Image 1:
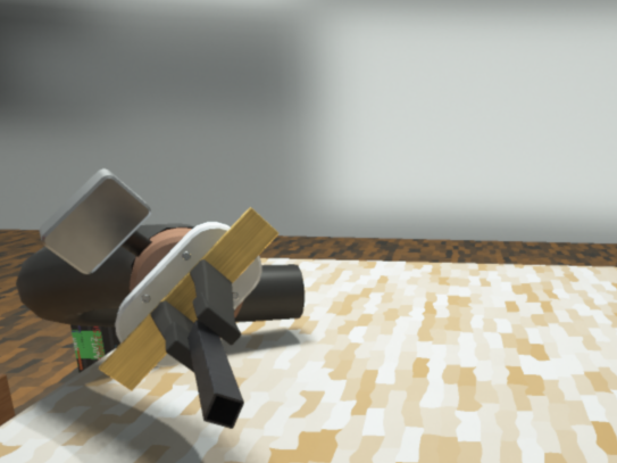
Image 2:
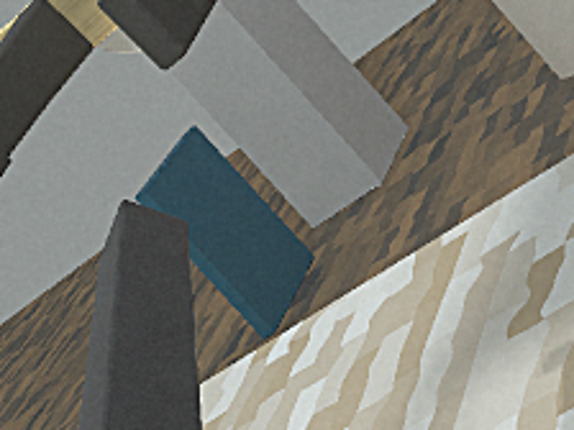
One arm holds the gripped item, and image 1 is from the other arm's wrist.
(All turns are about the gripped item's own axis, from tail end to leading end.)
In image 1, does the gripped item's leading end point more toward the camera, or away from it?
toward

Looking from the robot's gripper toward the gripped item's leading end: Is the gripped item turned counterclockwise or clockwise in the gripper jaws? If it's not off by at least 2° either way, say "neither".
clockwise
